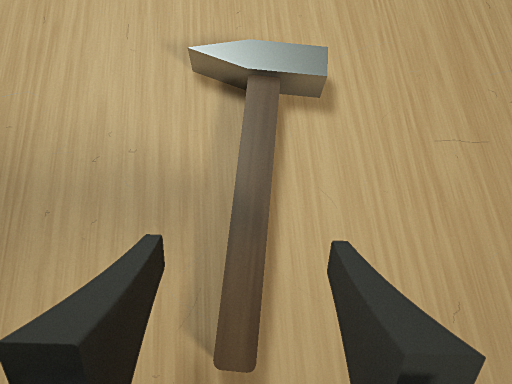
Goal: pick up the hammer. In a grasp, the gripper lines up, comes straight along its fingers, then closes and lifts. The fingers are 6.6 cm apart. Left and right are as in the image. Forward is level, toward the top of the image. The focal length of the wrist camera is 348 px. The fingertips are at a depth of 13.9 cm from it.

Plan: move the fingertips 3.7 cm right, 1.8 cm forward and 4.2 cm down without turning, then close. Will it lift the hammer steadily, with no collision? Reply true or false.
false
